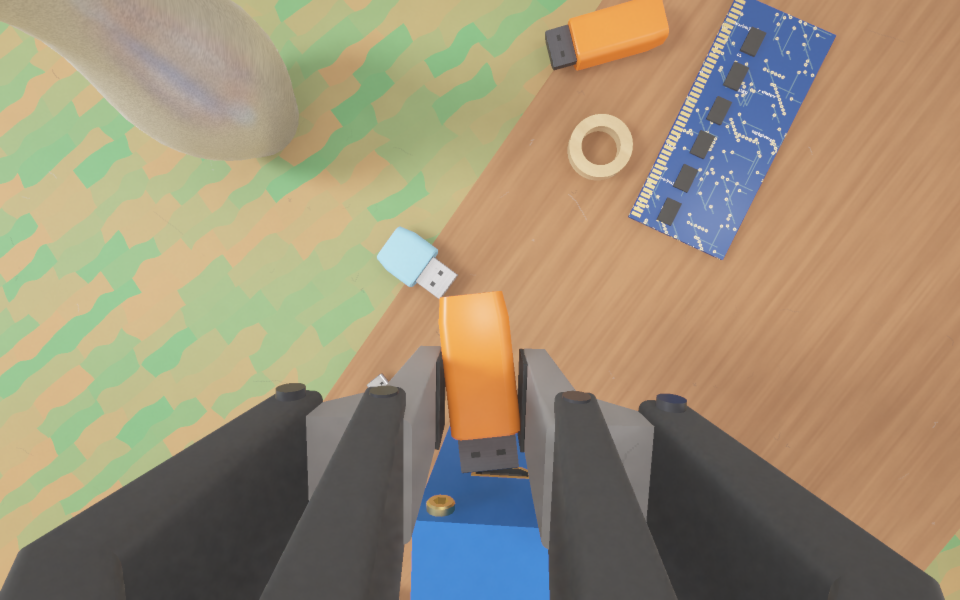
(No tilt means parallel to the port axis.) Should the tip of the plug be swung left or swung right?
It should be swung left.

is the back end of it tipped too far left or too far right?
left

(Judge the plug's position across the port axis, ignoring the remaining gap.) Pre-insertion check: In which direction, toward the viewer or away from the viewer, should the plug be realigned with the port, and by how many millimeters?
Away from the viewer, 15.8 mm

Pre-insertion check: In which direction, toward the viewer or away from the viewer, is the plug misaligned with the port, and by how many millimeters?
Toward the viewer, 15.8 mm

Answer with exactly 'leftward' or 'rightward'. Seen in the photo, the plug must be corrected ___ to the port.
rightward
